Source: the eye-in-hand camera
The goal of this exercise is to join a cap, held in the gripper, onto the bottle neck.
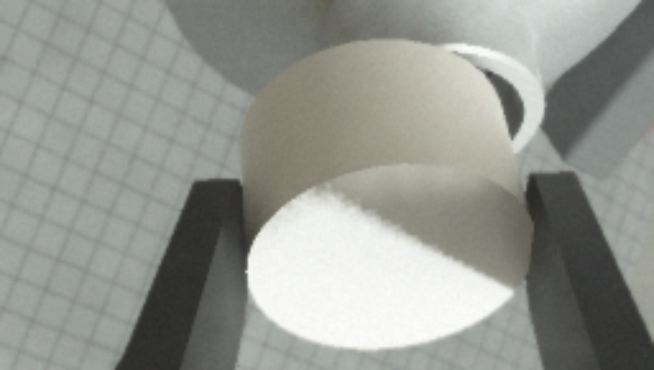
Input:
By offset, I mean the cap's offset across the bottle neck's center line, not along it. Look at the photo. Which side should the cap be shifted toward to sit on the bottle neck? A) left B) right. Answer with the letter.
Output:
B

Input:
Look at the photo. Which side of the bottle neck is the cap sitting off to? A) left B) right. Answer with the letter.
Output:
A

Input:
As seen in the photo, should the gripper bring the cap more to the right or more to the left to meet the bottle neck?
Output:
It should bring it more to the right.

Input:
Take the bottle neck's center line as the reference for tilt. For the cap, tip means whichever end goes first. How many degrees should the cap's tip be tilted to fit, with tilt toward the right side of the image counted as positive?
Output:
3°

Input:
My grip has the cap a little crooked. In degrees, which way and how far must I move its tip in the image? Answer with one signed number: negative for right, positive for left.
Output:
-3°

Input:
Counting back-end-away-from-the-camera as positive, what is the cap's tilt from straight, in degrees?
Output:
-8 degrees

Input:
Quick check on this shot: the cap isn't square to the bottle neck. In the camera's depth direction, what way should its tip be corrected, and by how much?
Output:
Toward the camera, 8°

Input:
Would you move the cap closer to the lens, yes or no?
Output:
No

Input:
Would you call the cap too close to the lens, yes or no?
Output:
Yes

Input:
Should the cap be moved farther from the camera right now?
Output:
Yes
